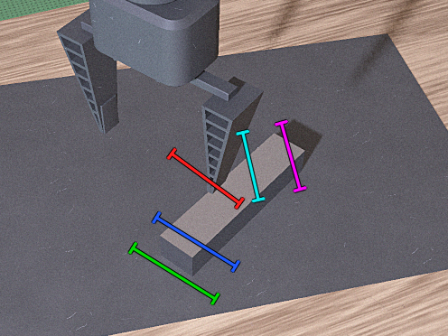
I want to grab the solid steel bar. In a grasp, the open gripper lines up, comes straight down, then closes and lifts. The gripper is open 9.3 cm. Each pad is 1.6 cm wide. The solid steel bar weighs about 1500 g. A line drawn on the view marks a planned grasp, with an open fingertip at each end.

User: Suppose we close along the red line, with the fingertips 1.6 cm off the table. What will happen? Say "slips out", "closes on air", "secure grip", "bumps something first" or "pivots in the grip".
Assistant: bumps something first
